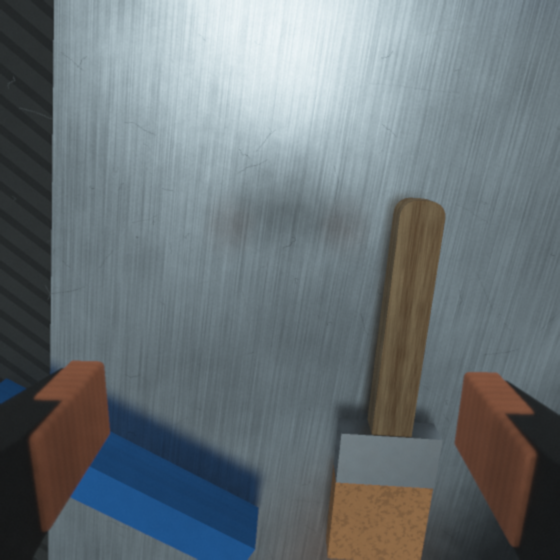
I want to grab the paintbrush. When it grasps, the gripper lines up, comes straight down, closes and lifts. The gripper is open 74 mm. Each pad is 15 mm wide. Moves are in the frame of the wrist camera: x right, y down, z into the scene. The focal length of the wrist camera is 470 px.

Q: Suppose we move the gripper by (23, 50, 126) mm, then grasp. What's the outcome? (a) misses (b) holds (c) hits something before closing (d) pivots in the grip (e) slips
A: c

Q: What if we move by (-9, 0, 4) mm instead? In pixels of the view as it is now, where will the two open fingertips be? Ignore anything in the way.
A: (74, 394) and (410, 404)

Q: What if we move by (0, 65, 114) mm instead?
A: (199, 478) and (362, 483)

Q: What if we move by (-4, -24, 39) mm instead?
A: (144, 283) and (395, 290)

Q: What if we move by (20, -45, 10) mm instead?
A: (209, 195) and (528, 203)

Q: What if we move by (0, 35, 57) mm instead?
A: (170, 460) and (393, 467)

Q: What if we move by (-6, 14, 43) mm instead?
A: (141, 407) and (384, 414)
